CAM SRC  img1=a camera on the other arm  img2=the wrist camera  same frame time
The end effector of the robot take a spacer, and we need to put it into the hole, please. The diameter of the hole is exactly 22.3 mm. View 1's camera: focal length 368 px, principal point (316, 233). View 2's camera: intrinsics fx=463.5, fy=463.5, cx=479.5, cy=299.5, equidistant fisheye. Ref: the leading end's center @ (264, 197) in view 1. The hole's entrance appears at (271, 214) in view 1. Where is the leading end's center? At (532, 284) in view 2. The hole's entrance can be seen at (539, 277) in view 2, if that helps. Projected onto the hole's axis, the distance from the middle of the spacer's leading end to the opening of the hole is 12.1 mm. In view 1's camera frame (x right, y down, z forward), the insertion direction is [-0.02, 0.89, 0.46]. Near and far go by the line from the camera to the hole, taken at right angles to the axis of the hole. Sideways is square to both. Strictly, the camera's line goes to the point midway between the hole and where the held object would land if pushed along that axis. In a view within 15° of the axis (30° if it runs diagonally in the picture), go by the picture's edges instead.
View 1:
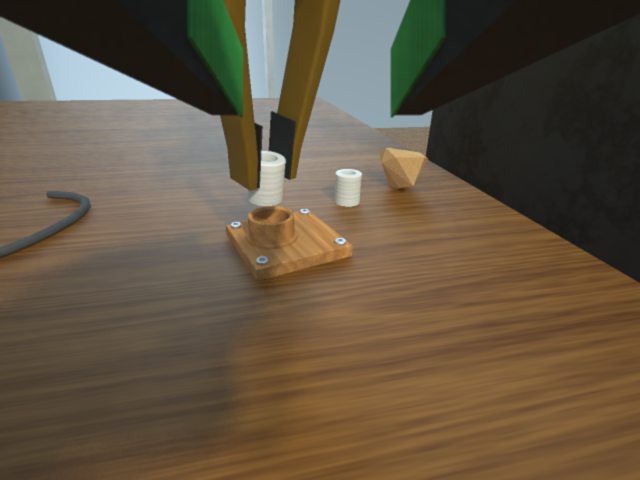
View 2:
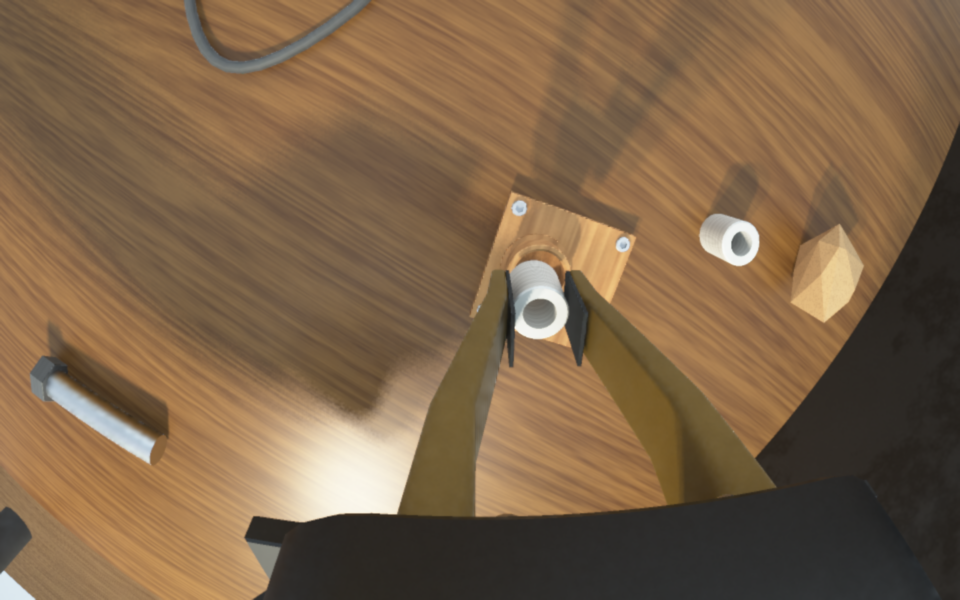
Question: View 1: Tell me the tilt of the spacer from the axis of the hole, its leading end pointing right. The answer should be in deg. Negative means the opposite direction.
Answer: -5.5
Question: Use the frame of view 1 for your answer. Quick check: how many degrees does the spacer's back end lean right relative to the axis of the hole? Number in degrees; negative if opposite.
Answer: 5.5
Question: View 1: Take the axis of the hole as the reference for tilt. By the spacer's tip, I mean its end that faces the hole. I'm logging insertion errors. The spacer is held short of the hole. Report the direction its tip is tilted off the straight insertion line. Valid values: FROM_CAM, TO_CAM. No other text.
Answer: FROM_CAM
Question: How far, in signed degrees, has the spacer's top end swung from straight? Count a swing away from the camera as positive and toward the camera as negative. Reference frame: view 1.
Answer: -6.2°
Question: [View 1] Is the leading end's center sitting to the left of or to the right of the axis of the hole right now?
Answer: Left
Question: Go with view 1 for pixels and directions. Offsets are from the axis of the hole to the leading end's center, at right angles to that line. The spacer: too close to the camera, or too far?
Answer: Too close
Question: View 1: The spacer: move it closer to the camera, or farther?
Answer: Farther
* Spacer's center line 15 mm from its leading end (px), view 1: (265, 173)
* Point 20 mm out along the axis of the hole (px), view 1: (269, 183)
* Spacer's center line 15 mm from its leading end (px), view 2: (536, 301)
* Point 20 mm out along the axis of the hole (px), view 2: (545, 290)
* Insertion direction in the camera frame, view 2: [0.01, -0.30, 0.95]
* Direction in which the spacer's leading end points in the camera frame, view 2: [0.00, -0.44, 0.90]
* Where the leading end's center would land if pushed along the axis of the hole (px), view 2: (529, 277)
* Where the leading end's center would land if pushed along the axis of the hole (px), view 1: (265, 216)
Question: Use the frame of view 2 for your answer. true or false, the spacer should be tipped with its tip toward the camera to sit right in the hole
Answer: false
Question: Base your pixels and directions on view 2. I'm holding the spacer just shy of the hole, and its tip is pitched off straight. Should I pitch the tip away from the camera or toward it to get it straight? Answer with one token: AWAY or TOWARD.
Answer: AWAY
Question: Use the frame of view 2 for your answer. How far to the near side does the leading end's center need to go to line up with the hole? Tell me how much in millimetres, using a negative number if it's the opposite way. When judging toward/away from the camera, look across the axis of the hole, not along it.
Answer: -1.7
